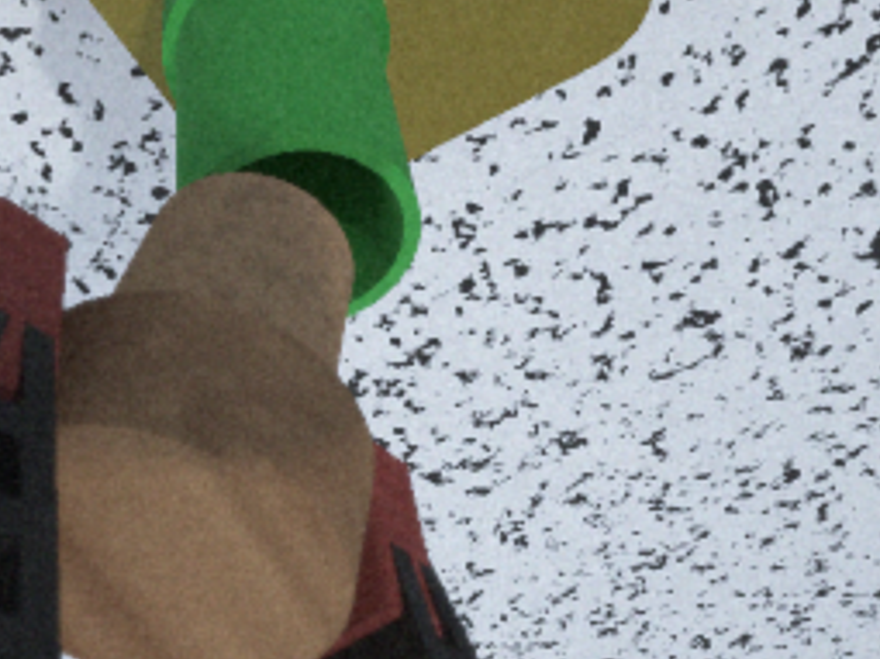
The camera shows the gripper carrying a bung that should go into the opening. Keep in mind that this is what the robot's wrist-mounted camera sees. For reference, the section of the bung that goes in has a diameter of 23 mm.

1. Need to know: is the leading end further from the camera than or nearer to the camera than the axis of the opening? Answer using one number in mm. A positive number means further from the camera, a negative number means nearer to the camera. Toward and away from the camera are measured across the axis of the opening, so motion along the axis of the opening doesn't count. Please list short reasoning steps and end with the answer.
Leading end at (248, 265), opening at (297, 239)
Gap along the axis ≈ 10.3 mm
Pushed straight in, it lands at (244, 204)
Its miss has a component of 40.5 px nearer to the camera
Scale that way ≈ 7.16 px/mm
Offset = 40.5 / 7.16 = 5.7 mm
Answer: -5.7

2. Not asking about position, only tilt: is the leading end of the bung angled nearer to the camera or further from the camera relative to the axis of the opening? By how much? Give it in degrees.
Further, 6°

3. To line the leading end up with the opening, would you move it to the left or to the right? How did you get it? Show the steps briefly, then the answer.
Leading end at (248, 265), opening at (297, 239)
Gap along the axis ≈ 10.3 mm
Pushed straight in, it lands at (244, 204)
Its miss has a component of 49.7 px to the left
Scale that way ≈ 9.02 px/mm
Offset = 49.7 / 9.02 = 5.5 mm
Answer: Right

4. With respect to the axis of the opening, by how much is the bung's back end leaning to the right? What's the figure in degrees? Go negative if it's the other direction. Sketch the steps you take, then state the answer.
Leading end at (248, 265)
30 mm back along its center line: (176, 468)
If it were straight, that would be at (263, 494)
The difference has a component of 83.5 px to the left
At about 11.91 px/mm, that's 83.5 / 11.91 = 7.0 mm
Its back end leans asin(7.0 / 30) = 13° that way, so its leading end points to the right
Answer: -13
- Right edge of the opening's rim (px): (404, 228)
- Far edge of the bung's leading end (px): (255, 347)
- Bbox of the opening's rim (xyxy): [192, 150, 404, 317]
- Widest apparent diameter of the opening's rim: 212 px
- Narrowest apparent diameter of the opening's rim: 165 px
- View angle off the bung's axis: 36°
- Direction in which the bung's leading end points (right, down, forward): [0.25, -0.65, 0.71]
